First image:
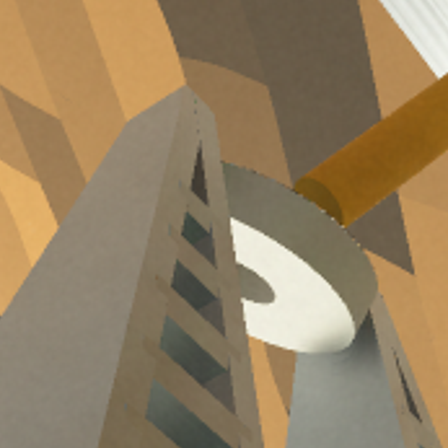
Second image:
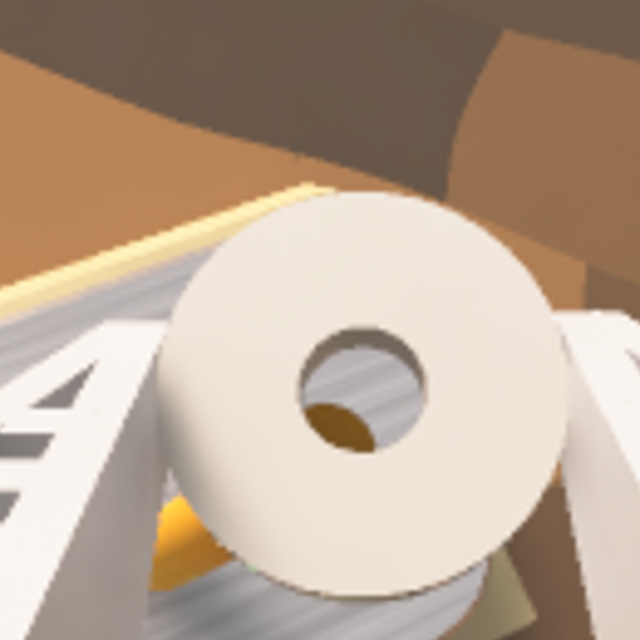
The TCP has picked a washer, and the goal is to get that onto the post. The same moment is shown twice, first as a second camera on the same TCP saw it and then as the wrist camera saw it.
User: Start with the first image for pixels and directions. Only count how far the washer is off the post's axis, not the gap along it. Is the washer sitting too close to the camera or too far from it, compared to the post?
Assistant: Too far

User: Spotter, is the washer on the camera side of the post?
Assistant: No

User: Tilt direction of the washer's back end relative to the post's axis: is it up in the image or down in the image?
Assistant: Down

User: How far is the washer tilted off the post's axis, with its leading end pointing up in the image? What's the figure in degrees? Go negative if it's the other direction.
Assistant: +21

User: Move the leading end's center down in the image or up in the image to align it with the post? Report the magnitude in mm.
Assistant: Down, 1 mm

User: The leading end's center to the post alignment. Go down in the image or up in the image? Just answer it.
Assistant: Down
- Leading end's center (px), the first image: [266, 236]
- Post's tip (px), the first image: [318, 206]
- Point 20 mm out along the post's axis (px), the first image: [168, 316]
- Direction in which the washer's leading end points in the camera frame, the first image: [0.46, -0.80, 0.38]
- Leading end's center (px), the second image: [362, 407]
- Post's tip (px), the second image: [329, 452]
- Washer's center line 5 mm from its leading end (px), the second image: [362, 390]
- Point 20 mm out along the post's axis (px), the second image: [462, 370]
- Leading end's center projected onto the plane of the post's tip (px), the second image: [329, 428]
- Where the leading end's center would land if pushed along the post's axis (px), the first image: [307, 206]

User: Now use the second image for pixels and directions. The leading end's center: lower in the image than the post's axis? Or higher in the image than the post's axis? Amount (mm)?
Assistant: Higher, 2 mm

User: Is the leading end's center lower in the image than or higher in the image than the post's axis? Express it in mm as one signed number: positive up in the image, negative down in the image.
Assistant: +2
